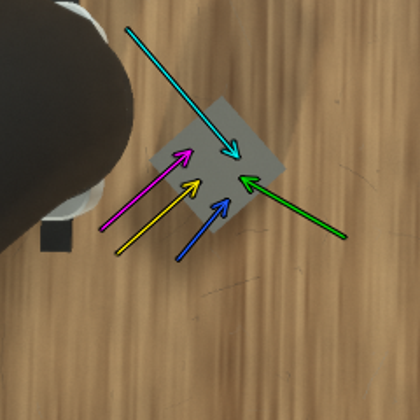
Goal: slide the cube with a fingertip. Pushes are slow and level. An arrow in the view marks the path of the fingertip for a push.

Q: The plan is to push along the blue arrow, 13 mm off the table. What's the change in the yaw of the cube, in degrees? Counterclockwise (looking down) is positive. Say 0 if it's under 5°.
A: 34
